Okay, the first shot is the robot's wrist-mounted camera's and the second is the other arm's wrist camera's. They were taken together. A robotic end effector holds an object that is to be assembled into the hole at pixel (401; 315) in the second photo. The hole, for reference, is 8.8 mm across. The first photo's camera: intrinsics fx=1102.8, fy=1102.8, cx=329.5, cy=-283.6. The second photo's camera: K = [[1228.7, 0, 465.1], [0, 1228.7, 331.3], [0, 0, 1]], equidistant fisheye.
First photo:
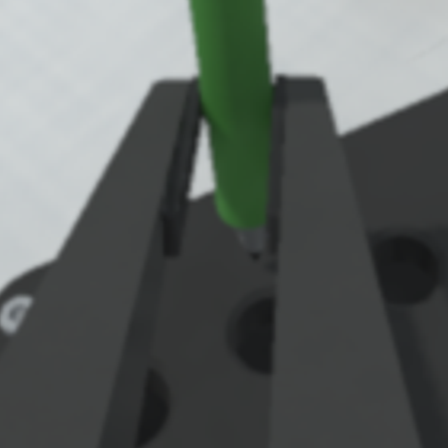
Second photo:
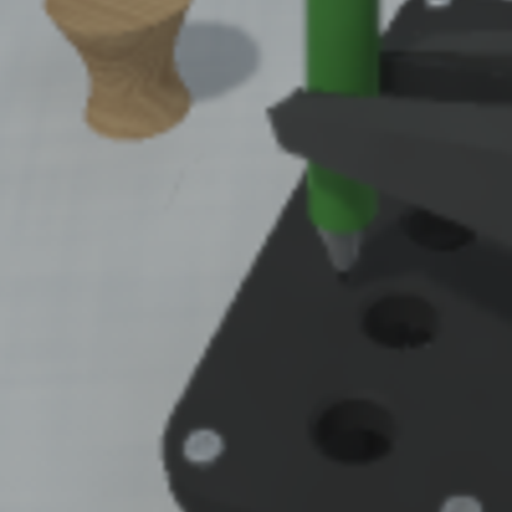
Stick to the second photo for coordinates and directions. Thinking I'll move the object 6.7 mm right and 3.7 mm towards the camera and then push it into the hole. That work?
No. Tilt the object's rear end 3° away from the camera, pivoting on its bottom. Then make that move, and push it straight in.
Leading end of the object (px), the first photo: (255, 258)
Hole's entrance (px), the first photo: (272, 330)
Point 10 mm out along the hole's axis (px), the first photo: (269, 276)
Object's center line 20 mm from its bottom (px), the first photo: (244, 152)
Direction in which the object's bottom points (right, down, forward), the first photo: [0.02, 0.83, 0.56]
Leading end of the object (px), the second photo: (343, 281)
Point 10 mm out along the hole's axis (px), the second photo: (402, 253)
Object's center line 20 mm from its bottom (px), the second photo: (342, 153)
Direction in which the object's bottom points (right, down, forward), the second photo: [-0.07, 0.63, 0.77]
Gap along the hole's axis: 1.9 mm
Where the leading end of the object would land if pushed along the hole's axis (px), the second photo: (343, 293)
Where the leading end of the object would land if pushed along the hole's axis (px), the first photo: (256, 268)
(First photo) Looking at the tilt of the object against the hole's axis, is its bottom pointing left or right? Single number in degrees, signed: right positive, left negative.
+1
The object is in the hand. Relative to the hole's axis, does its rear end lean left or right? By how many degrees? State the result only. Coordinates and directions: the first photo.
1° left
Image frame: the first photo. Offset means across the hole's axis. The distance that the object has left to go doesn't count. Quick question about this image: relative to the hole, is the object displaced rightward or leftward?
It's displaced leftward.
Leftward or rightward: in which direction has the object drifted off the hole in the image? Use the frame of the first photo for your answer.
Leftward
